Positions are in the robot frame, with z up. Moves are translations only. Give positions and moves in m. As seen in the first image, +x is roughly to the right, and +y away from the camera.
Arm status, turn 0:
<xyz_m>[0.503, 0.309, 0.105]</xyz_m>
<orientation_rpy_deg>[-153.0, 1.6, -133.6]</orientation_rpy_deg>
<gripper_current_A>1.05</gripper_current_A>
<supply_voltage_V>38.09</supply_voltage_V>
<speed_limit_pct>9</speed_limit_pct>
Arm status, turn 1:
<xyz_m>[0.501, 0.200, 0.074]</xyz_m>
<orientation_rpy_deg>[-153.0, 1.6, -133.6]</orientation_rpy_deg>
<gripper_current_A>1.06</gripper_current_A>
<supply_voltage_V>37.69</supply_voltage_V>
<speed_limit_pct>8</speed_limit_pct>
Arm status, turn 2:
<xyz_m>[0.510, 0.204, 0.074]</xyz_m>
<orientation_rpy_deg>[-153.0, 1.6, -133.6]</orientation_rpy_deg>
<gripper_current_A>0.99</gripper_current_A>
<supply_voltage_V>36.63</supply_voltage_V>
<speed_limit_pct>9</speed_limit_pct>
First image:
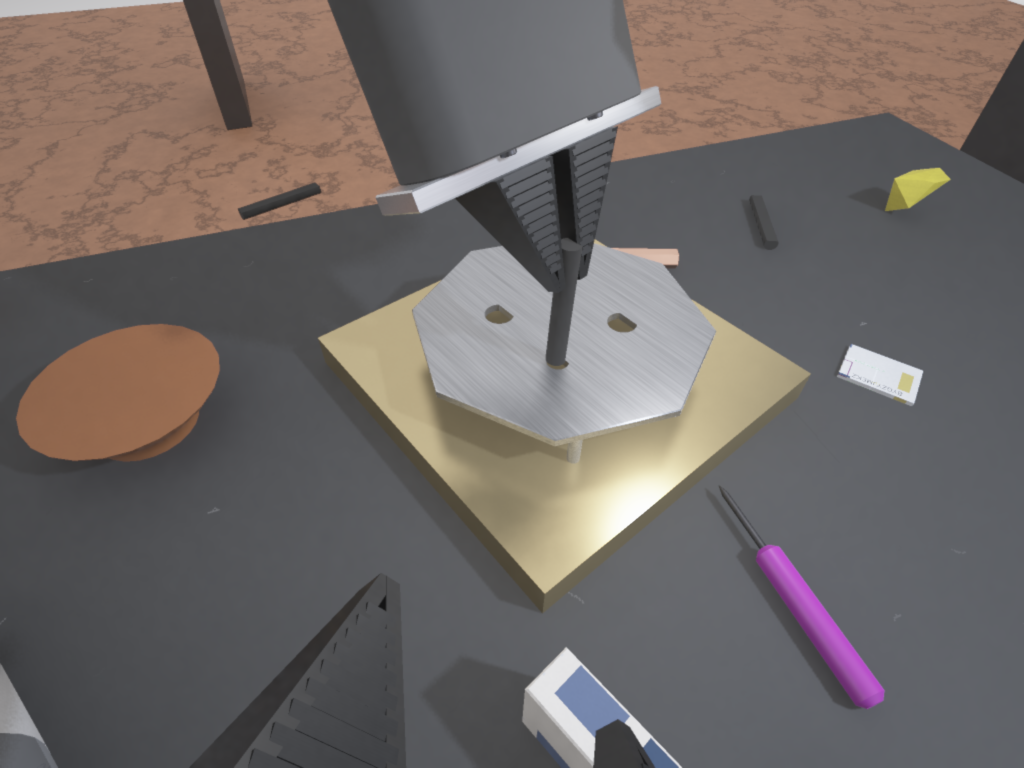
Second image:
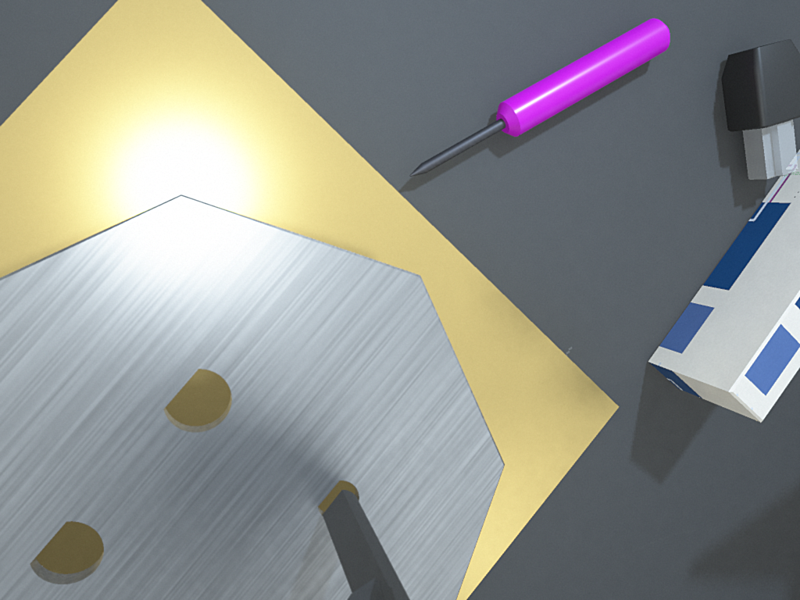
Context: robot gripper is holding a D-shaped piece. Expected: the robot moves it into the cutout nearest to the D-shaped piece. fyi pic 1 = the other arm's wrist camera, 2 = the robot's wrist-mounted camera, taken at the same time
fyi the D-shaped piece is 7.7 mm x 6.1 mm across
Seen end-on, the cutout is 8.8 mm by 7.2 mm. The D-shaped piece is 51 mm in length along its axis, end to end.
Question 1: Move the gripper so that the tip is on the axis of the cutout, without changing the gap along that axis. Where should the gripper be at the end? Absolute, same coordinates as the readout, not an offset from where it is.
[0.511, 0.204, 0.074]

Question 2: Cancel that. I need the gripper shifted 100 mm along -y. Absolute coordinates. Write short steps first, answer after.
Now at [0.510, 0.204, 0.074]
Move by [0.000, -0.100, 0.000]
x: 0.510 + 0.000 = 0.510
y: 0.204 - 0.100 = 0.104
z: 0.074 + 0.000 = 0.074
Answer: [0.510, 0.104, 0.074]
